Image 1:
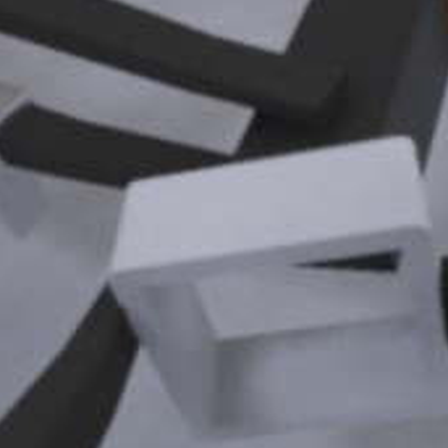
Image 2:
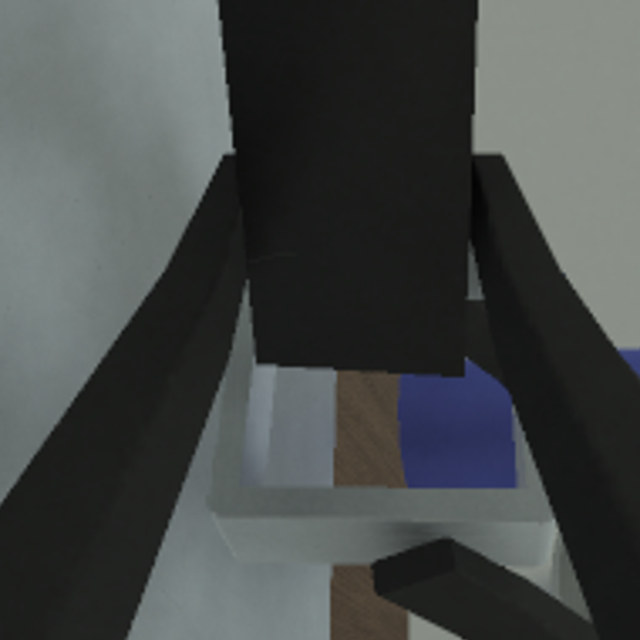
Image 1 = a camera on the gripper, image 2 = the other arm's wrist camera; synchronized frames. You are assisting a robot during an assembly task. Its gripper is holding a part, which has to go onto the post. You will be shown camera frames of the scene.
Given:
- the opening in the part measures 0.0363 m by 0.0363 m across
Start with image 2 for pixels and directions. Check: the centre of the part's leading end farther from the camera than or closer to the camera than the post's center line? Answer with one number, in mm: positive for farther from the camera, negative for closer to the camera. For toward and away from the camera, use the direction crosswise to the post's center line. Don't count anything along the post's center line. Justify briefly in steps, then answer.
Image 2: leading end at (384, 352), post at (369, 297)
Image 1: leading end at (294, 258), post at (313, 222)
Let g be the gap along the axis, d the offset away from image 2's camera, and s the offset to the right in image 2
s ≈ 1.9 mm
In image 2 it looks 7.4 mm out along the axis: 0.73 g - 0.69 d + 0.01 s = 7.4
In image 1 it looks -0.9 mm across the axis (right is positive): 0.93 d - 0.37 s = -0.9
Solving: g = 9.9 mm, d = -0.2 mm
Answer: -0.2

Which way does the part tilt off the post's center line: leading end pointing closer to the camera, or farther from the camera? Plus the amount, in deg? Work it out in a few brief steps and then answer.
Leading end at (384, 352)
10 mm back along its center line: (388, 383)
If it were straight, that would be at (385, 402)
The difference has a component of 16.9 px farther from the camera
At about 5.46 px/mm, that's 16.9 / 5.46 = 3.1 mm
Its tail end leans asin(3.1 / 10) = 18° that way, so its leading end points closer to the camera
Answer: Closer, 18 degrees

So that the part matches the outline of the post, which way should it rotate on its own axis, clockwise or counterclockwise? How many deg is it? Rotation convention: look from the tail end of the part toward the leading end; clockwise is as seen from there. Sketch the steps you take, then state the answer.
Across its leading end, its midline runs from (226, 352) to (546, 352)
Matched to the post, that would run from (227, 344) to (546, 360)
So it's rolled about 3° clockwise
Answer: Counterclockwise, 3 degrees

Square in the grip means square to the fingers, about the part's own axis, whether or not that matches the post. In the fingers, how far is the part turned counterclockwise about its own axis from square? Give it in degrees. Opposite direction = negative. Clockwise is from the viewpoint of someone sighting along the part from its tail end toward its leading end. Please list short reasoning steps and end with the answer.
Across its leading end, its midline runs from (226, 352) to (546, 352)
Square in the fingers, that would run from (225, 382) to (540, 322)
So it's rolled about 12° counterclockwise
Answer: 12

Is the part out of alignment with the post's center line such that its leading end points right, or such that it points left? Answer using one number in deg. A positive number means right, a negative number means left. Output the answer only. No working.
-3

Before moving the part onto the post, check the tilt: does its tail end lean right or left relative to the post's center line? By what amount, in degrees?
Right, 3 degrees

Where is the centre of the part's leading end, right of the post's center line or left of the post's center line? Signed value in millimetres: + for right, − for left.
1.9

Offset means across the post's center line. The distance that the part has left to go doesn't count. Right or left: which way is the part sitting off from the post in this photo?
right

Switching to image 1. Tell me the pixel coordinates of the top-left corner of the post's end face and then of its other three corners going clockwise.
(226, 168), (369, 170), (397, 273), (267, 265)

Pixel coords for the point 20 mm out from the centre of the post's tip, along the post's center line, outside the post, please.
(279, 313)

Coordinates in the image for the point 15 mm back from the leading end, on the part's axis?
(295, 330)

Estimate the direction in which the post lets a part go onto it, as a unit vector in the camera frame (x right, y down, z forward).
[0.30, -0.71, 0.63]

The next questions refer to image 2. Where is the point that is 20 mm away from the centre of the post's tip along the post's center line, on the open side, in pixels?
(372, 402)

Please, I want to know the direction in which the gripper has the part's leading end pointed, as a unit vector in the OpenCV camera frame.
[-0.07, -0.66, -0.75]

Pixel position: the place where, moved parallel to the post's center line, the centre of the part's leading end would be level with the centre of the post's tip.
(383, 298)

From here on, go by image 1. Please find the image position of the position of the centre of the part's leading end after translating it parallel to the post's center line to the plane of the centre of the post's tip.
(311, 214)
